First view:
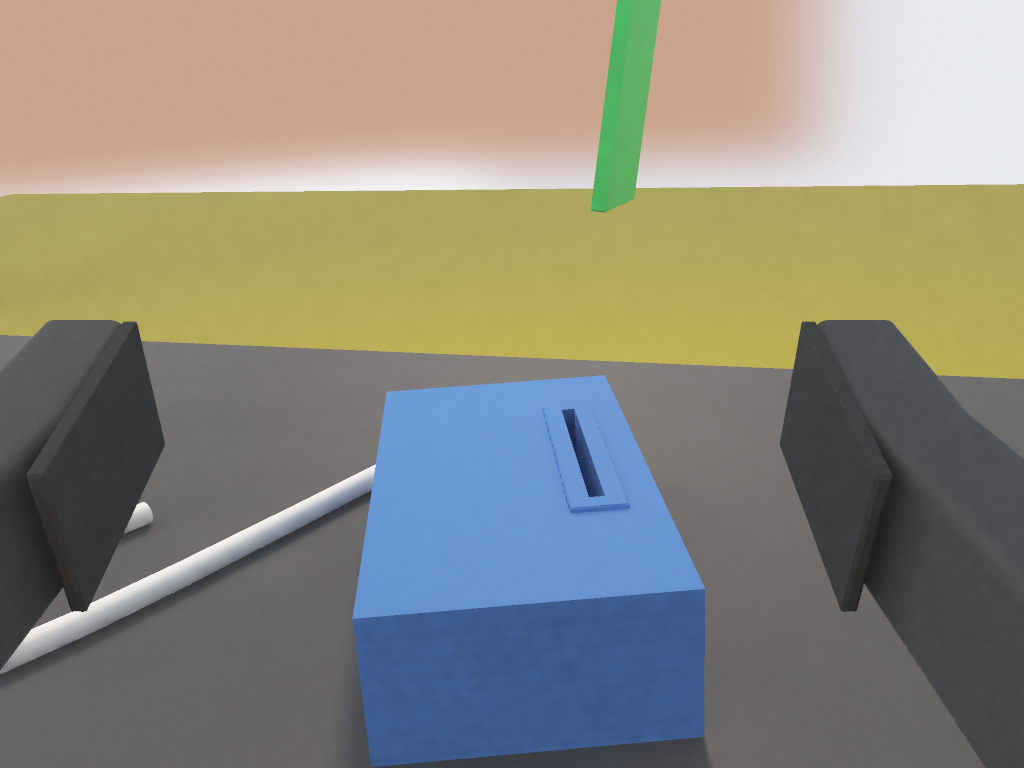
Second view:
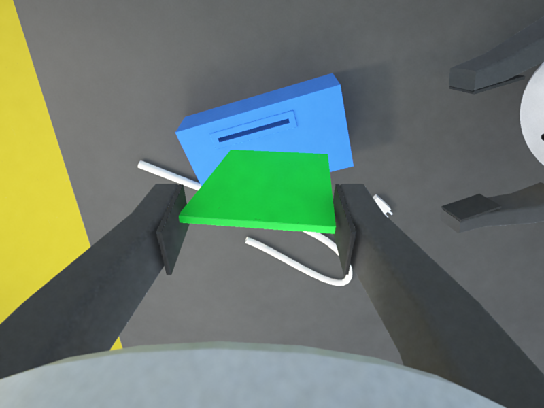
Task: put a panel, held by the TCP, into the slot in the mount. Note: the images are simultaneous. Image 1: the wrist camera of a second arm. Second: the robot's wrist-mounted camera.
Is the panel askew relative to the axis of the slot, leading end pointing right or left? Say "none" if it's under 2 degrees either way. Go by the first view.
left
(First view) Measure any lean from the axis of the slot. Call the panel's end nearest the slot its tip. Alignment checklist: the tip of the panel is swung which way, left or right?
left
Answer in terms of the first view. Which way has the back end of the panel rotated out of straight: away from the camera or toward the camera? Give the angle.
Away from the camera, 6°
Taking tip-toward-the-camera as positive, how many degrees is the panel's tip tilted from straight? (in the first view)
6 degrees
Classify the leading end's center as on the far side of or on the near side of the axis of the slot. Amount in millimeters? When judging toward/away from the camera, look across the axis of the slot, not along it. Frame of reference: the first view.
near side, 18.0 mm
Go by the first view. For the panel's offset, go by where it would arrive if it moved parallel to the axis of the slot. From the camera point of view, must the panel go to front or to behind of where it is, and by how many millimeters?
To behind, 18.0 mm
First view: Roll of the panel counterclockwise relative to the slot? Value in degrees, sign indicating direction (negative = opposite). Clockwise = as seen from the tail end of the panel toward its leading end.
-16
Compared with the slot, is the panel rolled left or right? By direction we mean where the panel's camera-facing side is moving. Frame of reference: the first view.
left
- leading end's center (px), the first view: (614, 204)
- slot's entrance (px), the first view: (580, 448)
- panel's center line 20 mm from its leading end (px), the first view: (628, 100)
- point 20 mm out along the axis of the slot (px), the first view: (577, 368)
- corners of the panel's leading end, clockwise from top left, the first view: (590, 210), (622, 198), (634, 199), (605, 212)
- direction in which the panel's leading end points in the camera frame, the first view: [-0.11, 0.96, 0.24]
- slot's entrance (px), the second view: (253, 130)
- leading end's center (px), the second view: (278, 153)
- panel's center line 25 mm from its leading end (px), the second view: (272, 170)
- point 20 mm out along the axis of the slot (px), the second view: (251, 142)
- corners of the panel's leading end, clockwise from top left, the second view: (230, 149), (327, 153), (327, 158), (231, 154)
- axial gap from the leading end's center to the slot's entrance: 60.2 mm
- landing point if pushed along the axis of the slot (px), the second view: (276, 114)
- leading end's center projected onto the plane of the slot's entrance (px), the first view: (621, 479)
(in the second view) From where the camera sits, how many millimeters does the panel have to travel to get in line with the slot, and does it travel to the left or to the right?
15.9 mm, to the left
